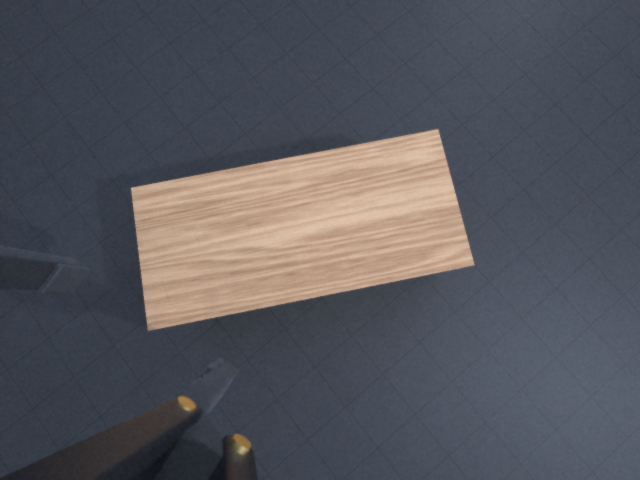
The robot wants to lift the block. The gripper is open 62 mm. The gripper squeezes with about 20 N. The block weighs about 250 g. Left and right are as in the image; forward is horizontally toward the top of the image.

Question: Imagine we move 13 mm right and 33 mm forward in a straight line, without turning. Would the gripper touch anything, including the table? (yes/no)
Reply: no
